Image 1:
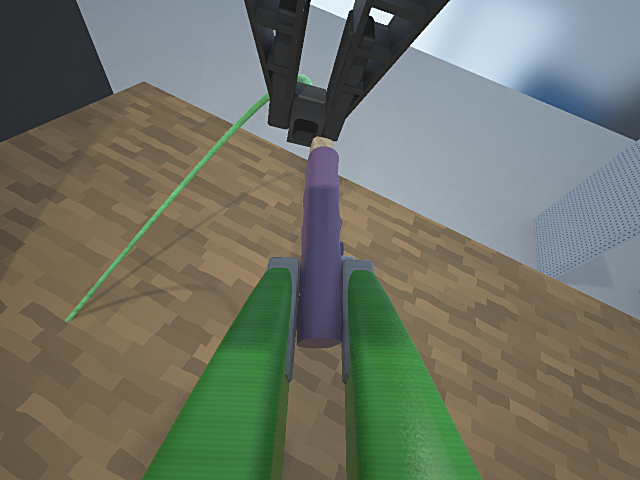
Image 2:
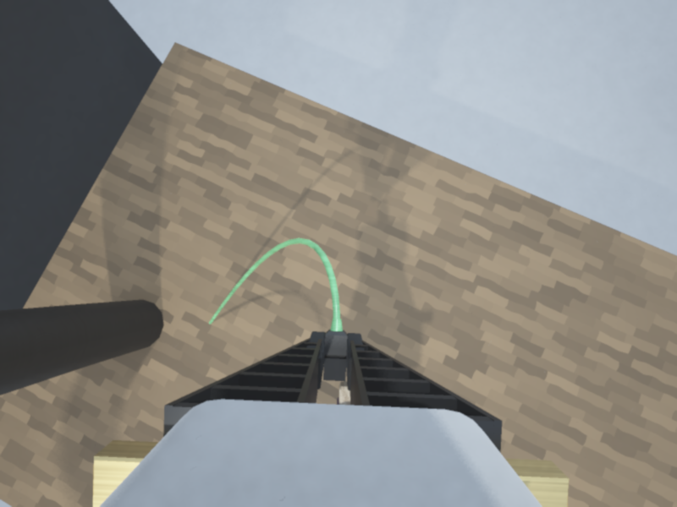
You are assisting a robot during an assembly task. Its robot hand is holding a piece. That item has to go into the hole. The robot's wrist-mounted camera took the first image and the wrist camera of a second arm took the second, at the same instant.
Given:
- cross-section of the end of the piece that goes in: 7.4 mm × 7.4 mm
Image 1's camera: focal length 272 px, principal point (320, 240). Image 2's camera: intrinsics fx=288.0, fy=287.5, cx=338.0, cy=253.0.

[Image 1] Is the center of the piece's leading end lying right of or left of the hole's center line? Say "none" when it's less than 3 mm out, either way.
Right

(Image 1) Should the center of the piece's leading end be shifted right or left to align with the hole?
Left

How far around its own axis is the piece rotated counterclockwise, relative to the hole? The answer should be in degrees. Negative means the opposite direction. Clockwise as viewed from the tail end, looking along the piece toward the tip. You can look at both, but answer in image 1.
-1

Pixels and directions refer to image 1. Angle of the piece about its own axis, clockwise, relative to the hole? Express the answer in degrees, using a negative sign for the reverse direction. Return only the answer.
+1

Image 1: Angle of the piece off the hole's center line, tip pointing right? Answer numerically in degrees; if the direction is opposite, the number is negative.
-1

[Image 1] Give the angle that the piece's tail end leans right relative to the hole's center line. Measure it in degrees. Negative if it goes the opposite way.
+1

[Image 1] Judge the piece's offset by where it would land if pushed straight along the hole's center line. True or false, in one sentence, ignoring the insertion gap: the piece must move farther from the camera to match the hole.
False, it must not move farther from the camera.

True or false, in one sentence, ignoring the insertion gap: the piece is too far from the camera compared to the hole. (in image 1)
True, it is too far from the camera.

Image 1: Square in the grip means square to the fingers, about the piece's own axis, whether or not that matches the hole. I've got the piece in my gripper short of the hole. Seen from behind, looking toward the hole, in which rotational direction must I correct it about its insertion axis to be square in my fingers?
Counter-clockwise

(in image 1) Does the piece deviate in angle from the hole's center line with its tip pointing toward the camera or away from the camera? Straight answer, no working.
Toward
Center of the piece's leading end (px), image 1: (321, 144)
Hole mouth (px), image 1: (305, 131)
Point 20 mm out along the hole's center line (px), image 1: (301, 168)
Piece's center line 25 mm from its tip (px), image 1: (320, 202)
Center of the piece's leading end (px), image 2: (346, 383)
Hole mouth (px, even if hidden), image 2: (334, 377)
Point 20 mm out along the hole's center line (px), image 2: (332, 418)
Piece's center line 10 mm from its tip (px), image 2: (346, 403)
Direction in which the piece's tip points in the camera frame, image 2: [0.00, -1.00, 0.01]
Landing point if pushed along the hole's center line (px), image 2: (346, 377)
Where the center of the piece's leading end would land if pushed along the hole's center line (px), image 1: (321, 139)
